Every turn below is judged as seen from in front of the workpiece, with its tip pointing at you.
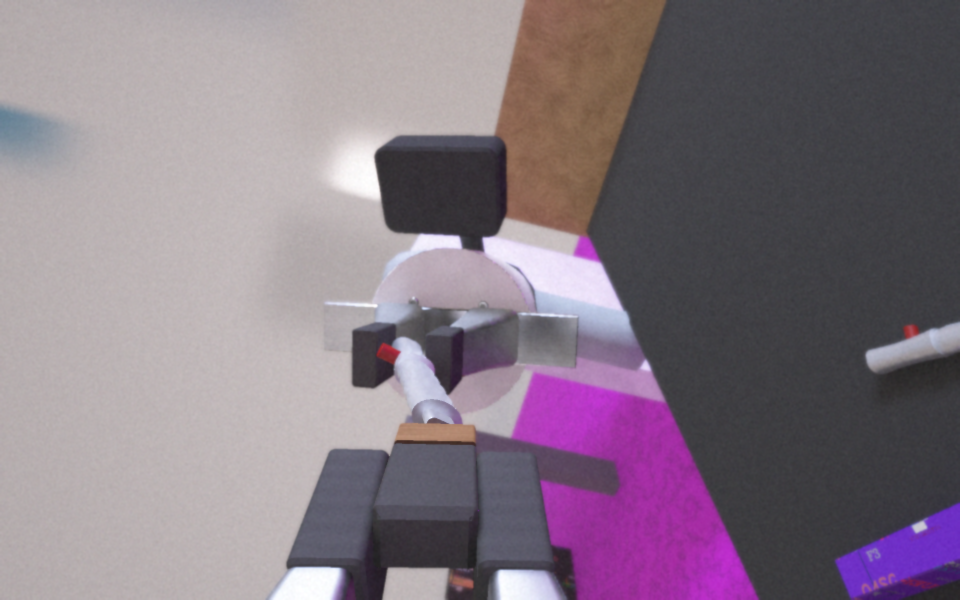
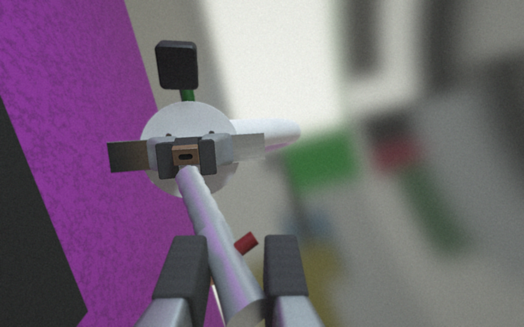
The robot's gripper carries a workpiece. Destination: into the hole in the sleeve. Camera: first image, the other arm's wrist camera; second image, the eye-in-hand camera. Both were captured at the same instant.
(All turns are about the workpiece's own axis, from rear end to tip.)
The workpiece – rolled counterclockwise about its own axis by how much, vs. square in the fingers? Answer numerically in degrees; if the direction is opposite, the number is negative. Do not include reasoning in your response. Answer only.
-26.3
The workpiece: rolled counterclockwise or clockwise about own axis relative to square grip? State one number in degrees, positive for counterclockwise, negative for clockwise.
-26.3
